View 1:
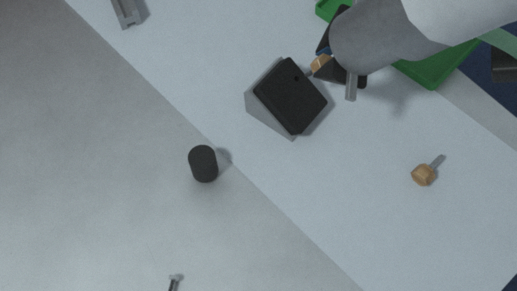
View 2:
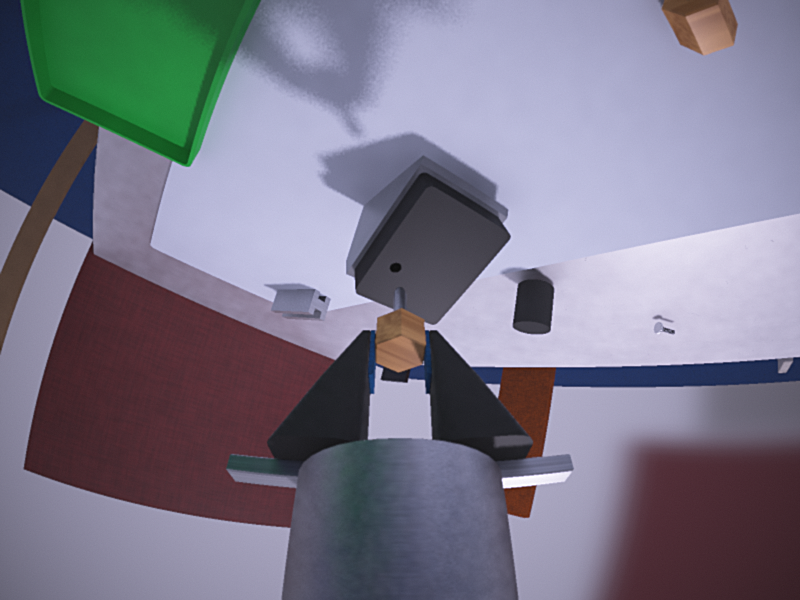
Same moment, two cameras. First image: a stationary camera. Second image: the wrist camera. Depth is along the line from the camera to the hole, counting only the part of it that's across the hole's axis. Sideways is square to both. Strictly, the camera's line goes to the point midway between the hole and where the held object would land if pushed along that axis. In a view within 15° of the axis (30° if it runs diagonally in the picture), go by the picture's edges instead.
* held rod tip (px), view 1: (306, 75)
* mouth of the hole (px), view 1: (296, 78)
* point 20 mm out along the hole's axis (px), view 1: (306, 74)
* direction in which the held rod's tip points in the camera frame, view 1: [-0.45, 0.20, 0.87]
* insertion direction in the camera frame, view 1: [-0.43, 0.08, 0.90]
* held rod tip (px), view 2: (400, 290)
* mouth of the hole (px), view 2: (395, 267)
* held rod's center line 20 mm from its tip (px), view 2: (400, 321)
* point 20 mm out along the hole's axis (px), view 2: (401, 294)
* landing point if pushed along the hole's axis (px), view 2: (395, 266)
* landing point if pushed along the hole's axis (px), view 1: (297, 78)

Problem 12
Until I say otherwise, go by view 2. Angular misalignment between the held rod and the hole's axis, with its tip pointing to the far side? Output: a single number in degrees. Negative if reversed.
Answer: 1.3

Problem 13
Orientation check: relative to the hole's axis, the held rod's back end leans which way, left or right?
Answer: left

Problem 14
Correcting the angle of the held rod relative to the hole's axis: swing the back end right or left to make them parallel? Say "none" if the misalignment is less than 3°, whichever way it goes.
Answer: right
